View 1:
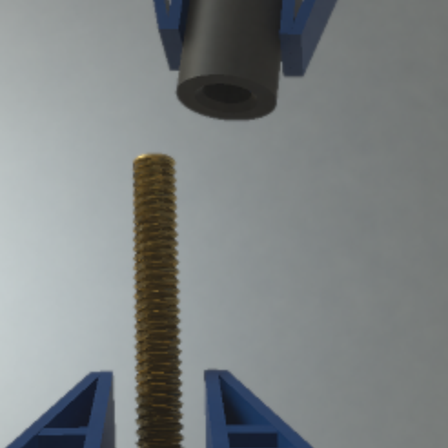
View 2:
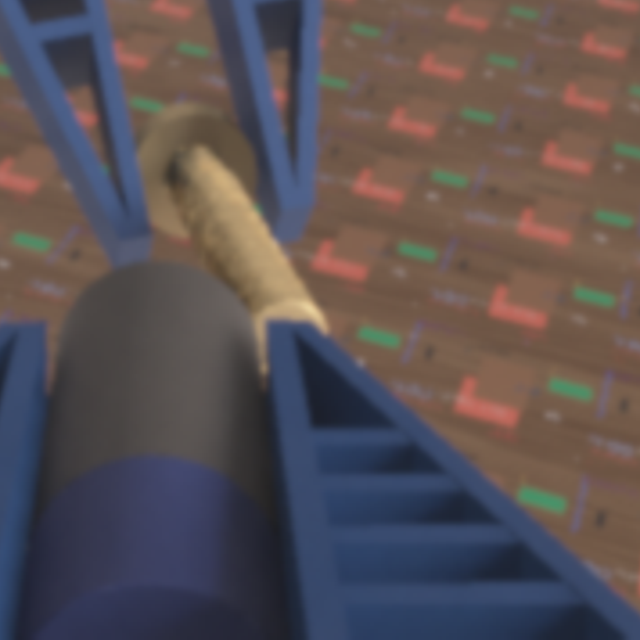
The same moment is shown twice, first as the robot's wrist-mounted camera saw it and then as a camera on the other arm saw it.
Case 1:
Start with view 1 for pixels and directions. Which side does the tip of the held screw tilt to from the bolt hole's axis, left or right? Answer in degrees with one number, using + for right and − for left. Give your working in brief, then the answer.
Tip at (154, 161)
30 mm back along its center line: (158, 386)
If it were straight, that would be at (119, 384)
The difference has a component of 39.6 px right
At about 8.22 px/mm, that's 39.6 / 8.22 = 4.8 mm
Its tail end leans asin(4.8 / 30) = 9° that way, so its tip points left
Answer: -9
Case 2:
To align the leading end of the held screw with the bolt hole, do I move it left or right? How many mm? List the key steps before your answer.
Tip at (154, 161), bolt hole at (226, 98)
Gap along the axis ≈ 8.8 mm
Pushed straight in, it lands at (163, 103)
Its miss has a component of 61.8 px left
Scale that way ≈ 7.3 px/mm
Offset = 61.8 / 7.3 = 8.5 mm
Answer: Right, 8.5 mm
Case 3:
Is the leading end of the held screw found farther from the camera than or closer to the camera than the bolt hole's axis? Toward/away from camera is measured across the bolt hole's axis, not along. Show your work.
View 1: tip at (154, 161), bolt hole at (226, 98)
View 2: tip at (288, 341), bolt hole at (158, 359)
Let g be the gap along the axis, d the offset away from view 1's camera, and s the offset to the right in view 1
s ≈ -8.5 mm
In view 1 it looks 9.6 mm out along the axis: 0.89 g + 0.45 d + 0.02 s = 9.6
In view 2 it looks 1.5 mm out along the axis: 0.4 g - 0.9 d - 0.2 s = 1.5
Solving: g = 8.9 mm, d = 4.2 mm
Answer: Farther
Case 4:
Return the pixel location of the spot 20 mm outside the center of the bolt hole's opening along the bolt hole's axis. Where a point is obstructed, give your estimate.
(208, 238)
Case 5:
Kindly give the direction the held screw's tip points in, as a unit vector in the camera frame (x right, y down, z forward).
[0.00, -0.89, 0.47]
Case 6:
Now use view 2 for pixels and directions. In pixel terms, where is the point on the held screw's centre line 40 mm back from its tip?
(191, 170)
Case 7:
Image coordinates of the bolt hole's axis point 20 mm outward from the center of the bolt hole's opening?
(160, 250)
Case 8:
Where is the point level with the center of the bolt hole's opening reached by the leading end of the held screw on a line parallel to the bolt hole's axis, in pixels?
(296, 395)
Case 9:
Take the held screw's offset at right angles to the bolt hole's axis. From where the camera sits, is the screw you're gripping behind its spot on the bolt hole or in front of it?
Behind
